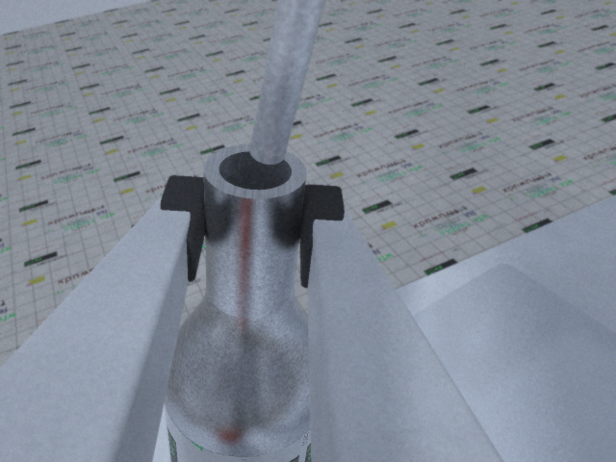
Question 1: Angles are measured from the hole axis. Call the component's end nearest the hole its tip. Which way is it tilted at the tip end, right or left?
left
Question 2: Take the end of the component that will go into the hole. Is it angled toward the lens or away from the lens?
Away from the lens
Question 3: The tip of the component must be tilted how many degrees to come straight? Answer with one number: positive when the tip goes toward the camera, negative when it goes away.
+12.8°
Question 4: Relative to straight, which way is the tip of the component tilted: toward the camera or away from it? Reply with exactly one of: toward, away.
away
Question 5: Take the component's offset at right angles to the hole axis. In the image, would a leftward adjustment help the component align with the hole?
Yes
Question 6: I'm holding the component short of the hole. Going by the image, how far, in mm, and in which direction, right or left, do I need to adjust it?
2.0 mm, left
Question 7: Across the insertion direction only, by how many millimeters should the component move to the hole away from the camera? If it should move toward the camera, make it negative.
+4.0 mm
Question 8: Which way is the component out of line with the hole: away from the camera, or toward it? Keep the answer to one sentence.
It is out of line toward the camera.
